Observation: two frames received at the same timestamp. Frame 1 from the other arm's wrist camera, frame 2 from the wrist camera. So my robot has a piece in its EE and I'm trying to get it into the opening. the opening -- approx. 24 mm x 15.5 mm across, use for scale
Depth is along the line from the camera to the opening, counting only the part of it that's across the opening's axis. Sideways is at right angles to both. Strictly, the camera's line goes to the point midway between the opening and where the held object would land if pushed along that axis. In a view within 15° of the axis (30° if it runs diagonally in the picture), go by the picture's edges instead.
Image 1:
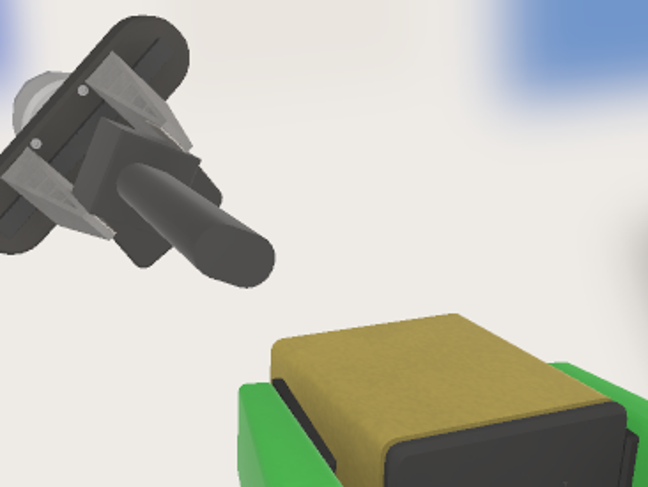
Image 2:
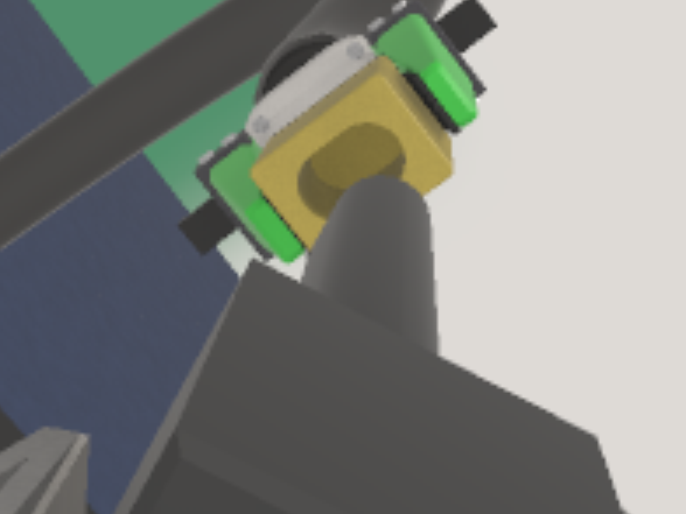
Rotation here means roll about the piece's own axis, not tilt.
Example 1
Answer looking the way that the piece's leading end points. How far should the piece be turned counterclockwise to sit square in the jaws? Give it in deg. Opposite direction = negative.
21
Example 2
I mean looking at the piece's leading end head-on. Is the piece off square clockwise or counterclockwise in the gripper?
counterclockwise
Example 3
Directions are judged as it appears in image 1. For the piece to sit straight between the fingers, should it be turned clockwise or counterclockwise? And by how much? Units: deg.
clockwise, 21°
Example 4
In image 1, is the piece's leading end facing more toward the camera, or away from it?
toward
